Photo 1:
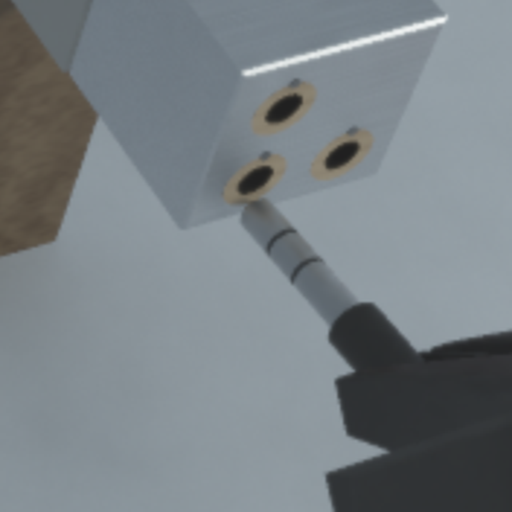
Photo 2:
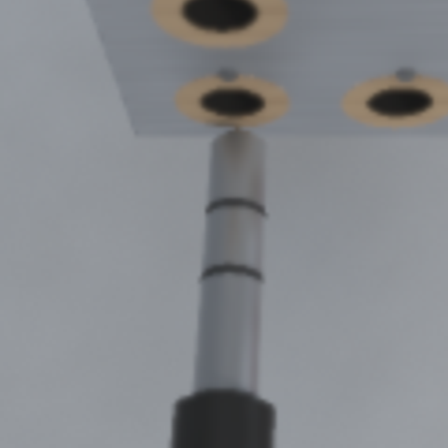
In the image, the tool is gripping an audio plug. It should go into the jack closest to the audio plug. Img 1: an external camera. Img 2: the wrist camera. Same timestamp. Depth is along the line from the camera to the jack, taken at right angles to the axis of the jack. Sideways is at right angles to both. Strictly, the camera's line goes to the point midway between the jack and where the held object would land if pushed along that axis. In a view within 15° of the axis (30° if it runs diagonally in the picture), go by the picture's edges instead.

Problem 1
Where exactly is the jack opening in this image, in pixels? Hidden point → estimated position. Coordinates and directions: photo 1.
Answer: x=254, y=179
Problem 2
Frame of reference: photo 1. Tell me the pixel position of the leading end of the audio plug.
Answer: x=253, y=209
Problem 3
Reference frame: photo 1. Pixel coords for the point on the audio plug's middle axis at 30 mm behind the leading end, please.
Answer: x=353, y=324
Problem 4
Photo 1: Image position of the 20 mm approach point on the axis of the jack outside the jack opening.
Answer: x=318, y=266
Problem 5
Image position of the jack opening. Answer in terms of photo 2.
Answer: x=232, y=102
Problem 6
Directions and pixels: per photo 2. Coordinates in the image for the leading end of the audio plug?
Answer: x=240, y=140
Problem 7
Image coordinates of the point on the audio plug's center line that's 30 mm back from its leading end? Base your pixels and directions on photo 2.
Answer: x=224, y=408
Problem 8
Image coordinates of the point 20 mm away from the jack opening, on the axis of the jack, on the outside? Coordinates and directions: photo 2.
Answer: x=226, y=286
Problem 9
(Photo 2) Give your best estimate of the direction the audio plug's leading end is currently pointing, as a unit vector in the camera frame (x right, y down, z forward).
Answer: [0.03, -0.85, 0.52]
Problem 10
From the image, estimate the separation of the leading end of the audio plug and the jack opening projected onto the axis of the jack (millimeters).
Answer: 1.6 mm
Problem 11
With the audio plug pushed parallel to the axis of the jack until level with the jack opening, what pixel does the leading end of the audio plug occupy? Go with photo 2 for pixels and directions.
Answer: x=240, y=127
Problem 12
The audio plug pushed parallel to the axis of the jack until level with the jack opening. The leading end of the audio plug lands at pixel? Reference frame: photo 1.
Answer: x=248, y=202
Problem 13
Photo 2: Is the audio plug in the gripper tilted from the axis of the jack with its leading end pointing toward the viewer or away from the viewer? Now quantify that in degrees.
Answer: away, 8°
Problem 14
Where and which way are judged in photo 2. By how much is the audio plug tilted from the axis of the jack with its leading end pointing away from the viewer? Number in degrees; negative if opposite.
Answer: +8
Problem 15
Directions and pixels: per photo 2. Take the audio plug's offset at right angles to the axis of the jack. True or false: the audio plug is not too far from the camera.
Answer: False
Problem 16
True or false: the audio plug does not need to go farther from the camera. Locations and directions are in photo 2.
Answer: True
